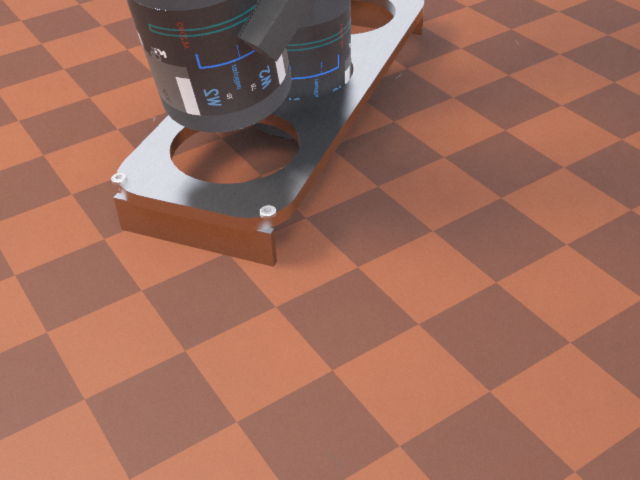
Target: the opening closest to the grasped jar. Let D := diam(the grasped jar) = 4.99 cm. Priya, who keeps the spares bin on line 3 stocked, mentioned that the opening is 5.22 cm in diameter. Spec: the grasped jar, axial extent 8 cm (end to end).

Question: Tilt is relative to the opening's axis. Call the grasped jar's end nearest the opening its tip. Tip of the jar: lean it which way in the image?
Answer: Left
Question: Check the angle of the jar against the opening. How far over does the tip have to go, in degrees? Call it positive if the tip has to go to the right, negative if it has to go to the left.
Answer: -6°
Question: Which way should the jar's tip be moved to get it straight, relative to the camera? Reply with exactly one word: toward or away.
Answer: toward
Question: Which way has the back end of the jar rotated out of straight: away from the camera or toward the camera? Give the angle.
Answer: Toward the camera, 10°
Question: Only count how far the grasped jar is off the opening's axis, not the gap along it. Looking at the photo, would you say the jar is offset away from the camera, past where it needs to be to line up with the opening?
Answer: Yes
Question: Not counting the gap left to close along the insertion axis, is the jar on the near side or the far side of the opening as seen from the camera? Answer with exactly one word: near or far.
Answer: far
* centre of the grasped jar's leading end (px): [227, 90]
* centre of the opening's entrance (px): [234, 144]
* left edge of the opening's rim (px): [169, 151]
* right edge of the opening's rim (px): [299, 137]
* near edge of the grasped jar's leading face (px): [233, 130]
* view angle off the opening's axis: 57 deg
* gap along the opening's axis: 24 mm
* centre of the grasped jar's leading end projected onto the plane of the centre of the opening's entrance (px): [233, 143]
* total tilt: 12 deg
